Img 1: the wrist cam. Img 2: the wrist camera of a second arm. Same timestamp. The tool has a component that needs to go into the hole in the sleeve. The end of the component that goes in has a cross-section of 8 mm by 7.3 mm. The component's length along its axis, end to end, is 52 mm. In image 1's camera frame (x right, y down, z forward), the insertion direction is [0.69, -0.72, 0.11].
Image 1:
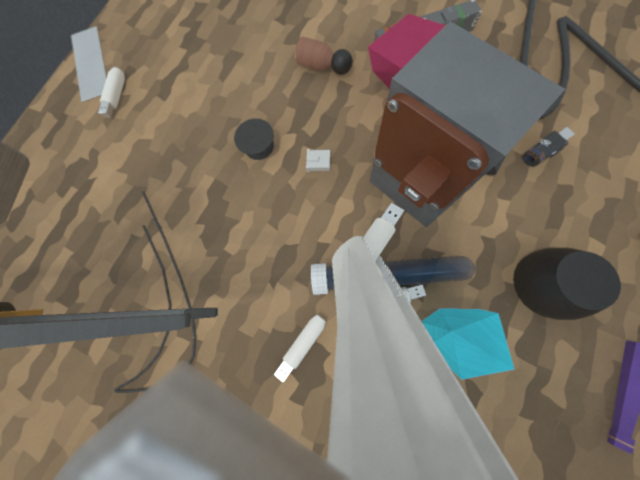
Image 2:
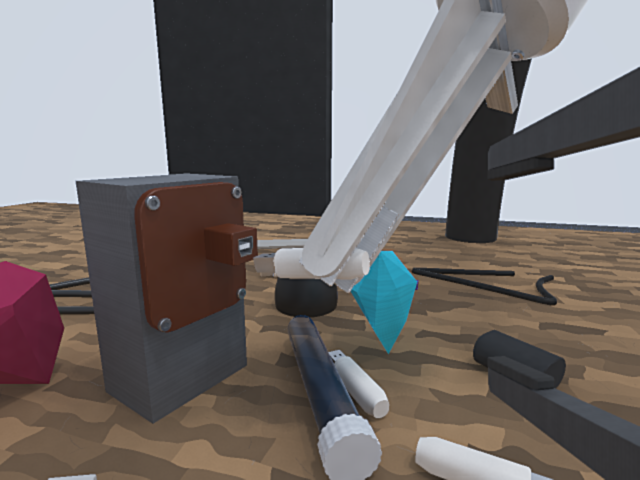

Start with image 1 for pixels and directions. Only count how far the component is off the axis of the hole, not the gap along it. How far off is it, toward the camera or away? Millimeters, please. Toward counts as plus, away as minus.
-6.4 mm
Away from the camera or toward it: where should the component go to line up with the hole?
Toward it
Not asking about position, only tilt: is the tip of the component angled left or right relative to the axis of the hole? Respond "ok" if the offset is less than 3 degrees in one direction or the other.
Left
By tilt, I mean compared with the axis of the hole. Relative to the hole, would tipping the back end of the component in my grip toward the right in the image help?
No
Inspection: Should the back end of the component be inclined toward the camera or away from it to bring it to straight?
The back end should be inclined 8° away from the camera.
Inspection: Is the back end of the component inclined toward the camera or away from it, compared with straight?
The back end is inclined 8° toward the camera.
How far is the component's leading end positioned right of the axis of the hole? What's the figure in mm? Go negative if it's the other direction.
-0.7
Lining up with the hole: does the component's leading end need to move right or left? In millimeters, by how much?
0.7 mm right
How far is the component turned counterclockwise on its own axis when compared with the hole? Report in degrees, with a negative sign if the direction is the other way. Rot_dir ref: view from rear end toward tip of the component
1
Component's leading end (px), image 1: (396, 209)
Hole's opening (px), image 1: (411, 194)
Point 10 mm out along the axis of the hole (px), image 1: (399, 207)
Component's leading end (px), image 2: (259, 263)
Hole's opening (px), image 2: (245, 246)
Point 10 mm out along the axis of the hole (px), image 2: (261, 249)
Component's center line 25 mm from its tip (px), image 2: (306, 263)
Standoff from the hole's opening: 9.4 mm
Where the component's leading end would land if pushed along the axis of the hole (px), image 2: (244, 259)
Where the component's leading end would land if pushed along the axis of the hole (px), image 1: (407, 197)
